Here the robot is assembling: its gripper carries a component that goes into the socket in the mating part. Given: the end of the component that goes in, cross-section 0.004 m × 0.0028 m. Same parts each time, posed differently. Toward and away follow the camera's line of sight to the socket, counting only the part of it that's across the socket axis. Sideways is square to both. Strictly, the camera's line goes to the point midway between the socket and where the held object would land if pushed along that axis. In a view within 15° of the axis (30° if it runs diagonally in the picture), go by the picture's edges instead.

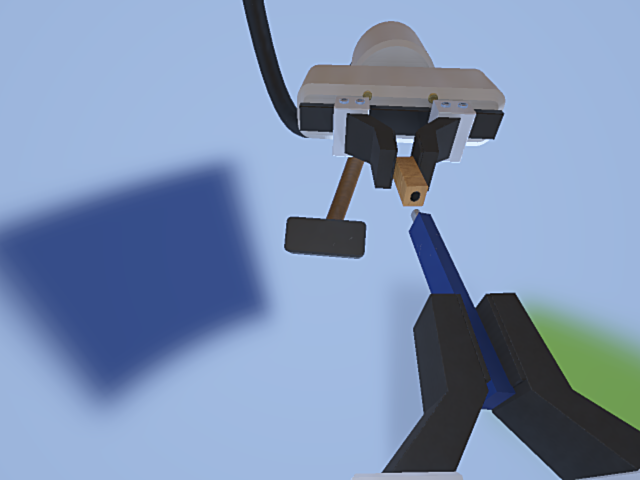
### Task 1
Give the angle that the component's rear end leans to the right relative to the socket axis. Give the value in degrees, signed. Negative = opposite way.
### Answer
+0.6
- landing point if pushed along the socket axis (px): [409, 197]
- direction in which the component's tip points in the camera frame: [-0.03, -0.67, 0.74]

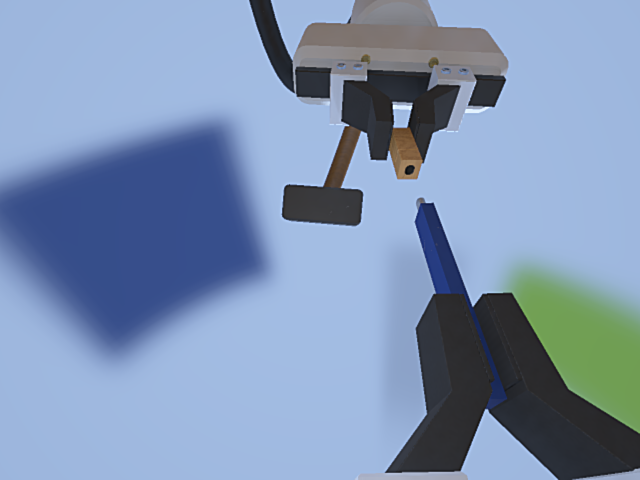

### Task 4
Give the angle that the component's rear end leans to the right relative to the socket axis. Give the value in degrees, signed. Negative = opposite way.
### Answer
0.0

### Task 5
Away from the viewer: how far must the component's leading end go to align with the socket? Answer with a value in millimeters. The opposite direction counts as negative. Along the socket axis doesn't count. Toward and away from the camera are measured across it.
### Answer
0
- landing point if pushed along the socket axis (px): [409, 170]
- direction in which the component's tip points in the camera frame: [-0.02, -0.75, 0.66]

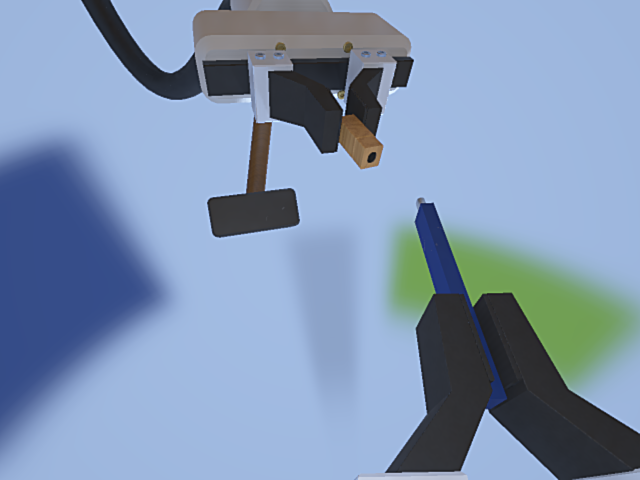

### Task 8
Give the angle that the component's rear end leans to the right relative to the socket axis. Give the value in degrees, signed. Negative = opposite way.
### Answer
-16.1

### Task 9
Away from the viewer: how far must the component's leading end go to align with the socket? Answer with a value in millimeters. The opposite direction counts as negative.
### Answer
-9
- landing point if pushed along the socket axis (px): [386, 164]
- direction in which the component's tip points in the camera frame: [-0.02, -0.75, 0.66]
